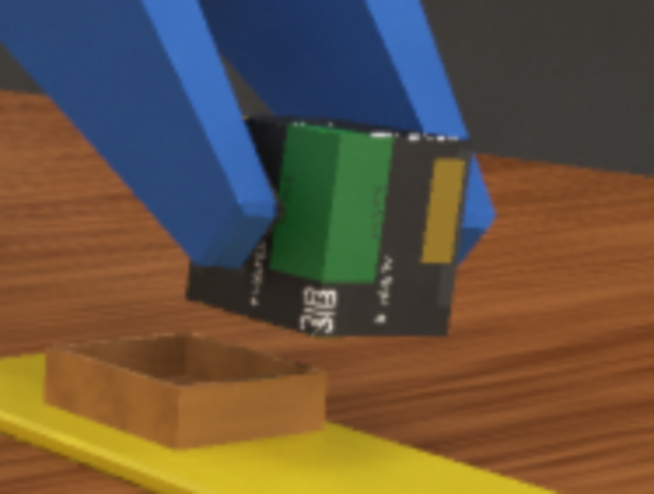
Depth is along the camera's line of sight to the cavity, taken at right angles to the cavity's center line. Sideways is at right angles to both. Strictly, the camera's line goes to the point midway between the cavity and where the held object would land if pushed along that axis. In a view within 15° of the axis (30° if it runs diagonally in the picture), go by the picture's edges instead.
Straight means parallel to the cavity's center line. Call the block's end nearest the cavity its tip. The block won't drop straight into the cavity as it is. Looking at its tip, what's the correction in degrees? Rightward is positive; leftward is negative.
+4°
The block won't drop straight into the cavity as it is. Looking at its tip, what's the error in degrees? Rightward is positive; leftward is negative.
-4°
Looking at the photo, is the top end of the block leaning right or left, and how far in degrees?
Right, 4°
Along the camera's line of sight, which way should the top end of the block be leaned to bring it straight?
Toward the camera
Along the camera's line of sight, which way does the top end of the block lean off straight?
Away from the camera
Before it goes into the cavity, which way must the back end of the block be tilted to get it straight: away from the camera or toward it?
The back end must be tilted 2° toward the camera.
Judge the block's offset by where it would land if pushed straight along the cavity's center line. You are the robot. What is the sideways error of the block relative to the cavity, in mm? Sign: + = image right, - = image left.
+17.2 mm
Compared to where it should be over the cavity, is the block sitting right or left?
right
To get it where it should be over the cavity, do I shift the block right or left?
left
